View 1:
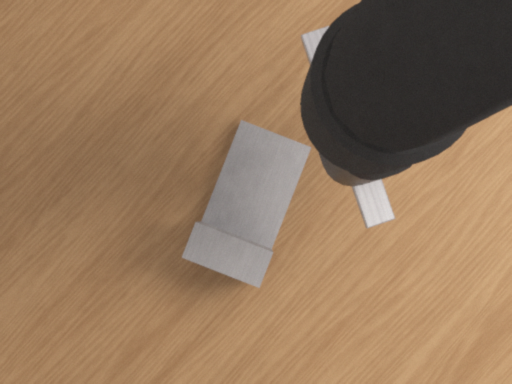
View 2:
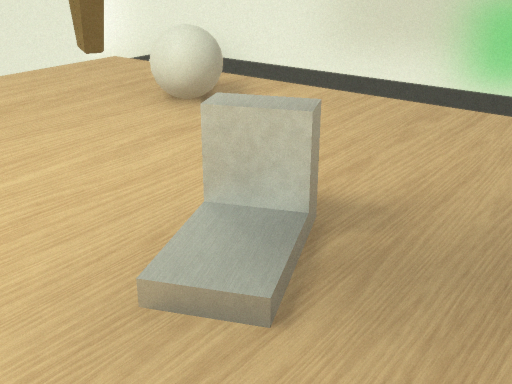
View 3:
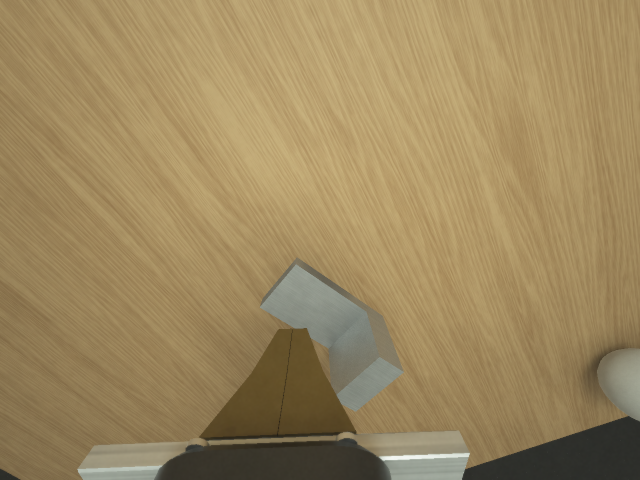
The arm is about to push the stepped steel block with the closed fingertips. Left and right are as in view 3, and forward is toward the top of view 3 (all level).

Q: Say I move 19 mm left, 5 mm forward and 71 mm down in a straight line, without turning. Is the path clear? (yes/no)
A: yes
